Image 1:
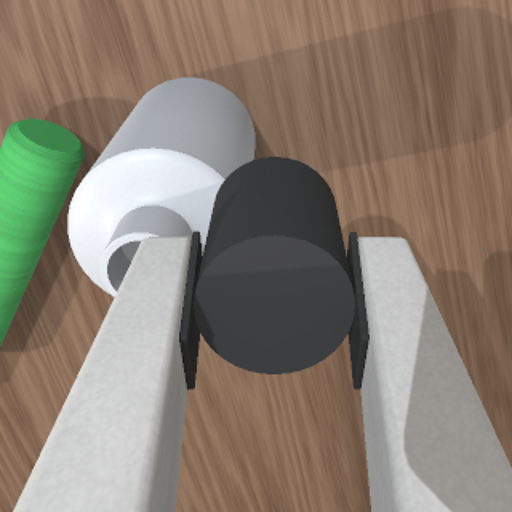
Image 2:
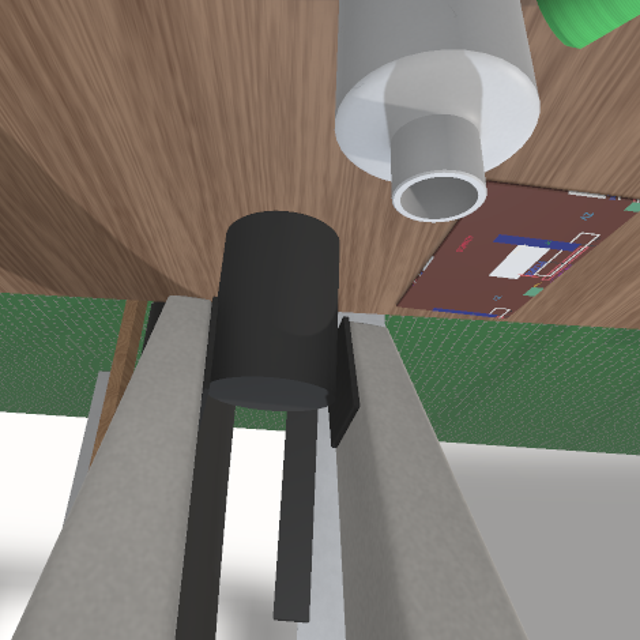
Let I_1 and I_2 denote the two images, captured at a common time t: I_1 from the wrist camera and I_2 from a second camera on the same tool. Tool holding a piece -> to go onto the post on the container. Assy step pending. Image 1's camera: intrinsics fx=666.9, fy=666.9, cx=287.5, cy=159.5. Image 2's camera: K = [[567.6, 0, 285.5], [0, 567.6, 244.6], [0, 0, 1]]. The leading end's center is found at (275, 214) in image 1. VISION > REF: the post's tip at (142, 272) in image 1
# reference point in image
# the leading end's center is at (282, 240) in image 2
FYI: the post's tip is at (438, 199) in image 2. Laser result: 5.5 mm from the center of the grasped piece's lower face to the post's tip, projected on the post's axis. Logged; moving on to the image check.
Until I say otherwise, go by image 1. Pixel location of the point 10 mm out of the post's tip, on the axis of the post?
(132, 300)

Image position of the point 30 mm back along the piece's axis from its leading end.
(274, 306)

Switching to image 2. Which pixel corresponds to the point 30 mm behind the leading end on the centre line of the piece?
(270, 393)

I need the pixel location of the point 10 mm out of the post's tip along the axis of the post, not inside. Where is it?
(442, 246)

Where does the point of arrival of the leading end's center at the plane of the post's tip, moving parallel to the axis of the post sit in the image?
(284, 216)

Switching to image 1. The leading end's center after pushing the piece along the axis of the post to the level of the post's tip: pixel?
(275, 201)

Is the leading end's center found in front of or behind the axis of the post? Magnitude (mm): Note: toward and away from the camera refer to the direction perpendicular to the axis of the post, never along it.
in front, 20.4 mm

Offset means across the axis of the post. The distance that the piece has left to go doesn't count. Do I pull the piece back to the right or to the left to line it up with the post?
left

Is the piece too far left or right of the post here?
right
